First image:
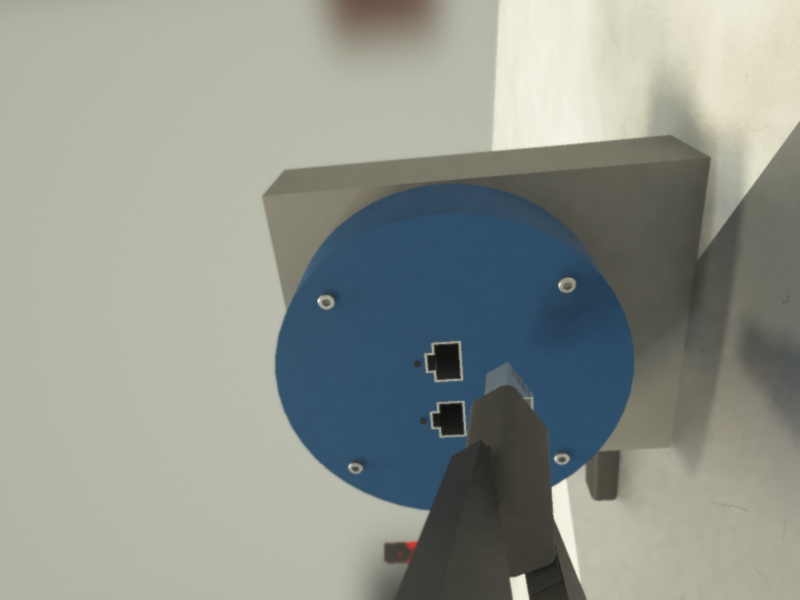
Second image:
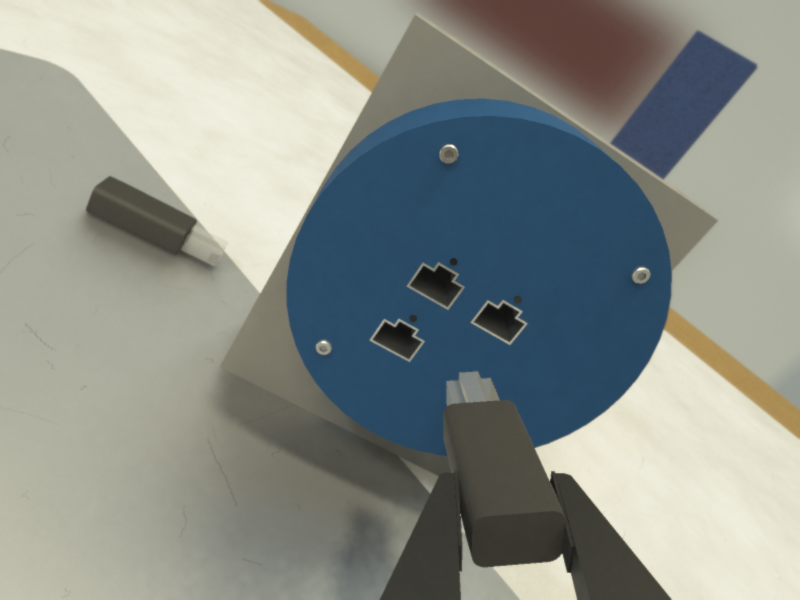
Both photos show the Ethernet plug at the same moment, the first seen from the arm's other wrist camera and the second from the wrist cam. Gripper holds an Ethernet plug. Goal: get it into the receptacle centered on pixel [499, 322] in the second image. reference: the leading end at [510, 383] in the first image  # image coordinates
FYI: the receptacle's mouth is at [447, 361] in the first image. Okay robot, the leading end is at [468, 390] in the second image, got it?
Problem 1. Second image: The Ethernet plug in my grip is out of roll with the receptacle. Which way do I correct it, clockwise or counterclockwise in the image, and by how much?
Clockwise, by 33°.

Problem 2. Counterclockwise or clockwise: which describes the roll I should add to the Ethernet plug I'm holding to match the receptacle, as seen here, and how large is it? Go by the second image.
Clockwise, 33°.

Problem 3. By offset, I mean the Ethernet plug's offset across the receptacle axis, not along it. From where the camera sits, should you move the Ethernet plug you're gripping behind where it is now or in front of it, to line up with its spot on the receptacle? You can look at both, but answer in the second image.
In front

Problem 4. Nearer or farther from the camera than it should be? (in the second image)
farther

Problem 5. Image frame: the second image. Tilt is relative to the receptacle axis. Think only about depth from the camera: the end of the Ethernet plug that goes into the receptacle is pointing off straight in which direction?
Away from the camera

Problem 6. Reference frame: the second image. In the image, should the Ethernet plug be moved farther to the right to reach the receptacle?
Yes
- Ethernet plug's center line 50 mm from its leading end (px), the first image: [506, 531]
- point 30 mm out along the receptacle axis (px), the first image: [450, 432]
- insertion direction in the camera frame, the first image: [0.04, -0.46, 0.89]
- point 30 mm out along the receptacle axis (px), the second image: [513, 388]
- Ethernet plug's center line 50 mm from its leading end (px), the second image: [515, 531]
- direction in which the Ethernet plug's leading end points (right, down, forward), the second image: [-0.07, -0.38, 0.92]
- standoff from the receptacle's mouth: 12.0 mm
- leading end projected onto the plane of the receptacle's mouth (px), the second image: [465, 364]
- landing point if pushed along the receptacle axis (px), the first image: [504, 358]
